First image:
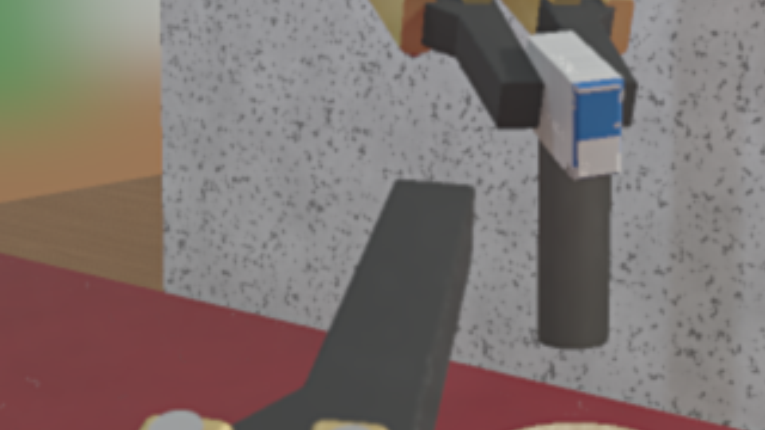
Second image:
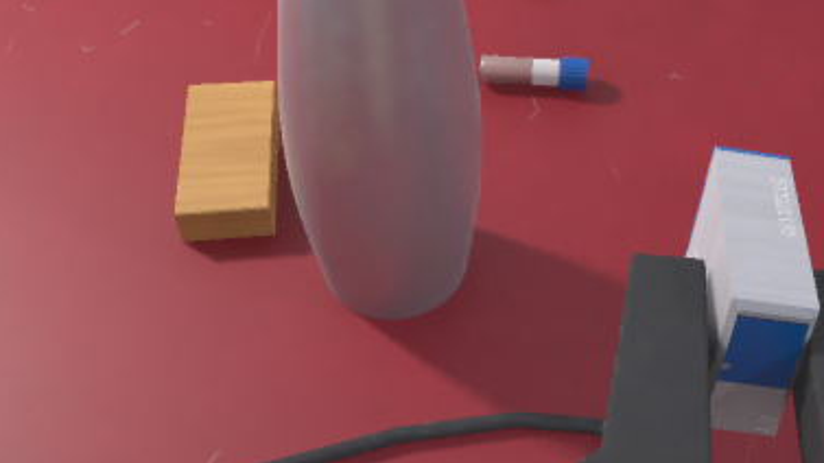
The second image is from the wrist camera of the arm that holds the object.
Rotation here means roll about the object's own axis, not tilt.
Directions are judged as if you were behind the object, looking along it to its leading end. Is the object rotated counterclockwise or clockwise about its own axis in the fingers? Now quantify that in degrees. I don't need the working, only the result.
clockwise, 6°

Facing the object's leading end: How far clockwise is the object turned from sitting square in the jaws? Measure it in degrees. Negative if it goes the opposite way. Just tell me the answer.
-6

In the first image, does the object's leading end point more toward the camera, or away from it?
toward
